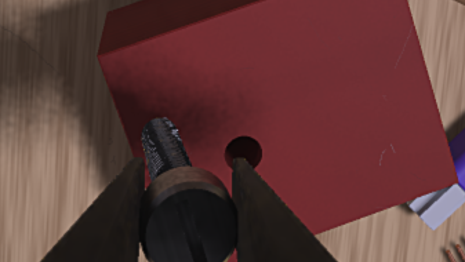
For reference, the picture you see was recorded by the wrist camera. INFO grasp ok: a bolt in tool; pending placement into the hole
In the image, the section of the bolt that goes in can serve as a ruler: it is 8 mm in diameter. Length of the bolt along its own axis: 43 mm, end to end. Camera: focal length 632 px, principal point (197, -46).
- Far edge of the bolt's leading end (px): (163, 151)
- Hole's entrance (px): (243, 154)
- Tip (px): (159, 134)
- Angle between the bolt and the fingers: 12 degrees
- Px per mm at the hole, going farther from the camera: 4.2

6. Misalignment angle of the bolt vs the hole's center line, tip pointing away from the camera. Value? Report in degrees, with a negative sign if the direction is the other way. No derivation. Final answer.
3

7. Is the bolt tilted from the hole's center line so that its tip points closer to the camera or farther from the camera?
Farther
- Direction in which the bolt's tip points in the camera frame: [-0.17, -0.06, 0.98]

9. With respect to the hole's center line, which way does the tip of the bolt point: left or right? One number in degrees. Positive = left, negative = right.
5

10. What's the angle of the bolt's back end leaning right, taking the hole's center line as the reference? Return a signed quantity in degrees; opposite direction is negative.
5
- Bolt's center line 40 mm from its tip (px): (188, 222)

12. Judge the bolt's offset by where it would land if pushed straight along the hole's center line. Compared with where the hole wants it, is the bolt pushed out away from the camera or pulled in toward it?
Pulled in
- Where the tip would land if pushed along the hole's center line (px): (158, 126)
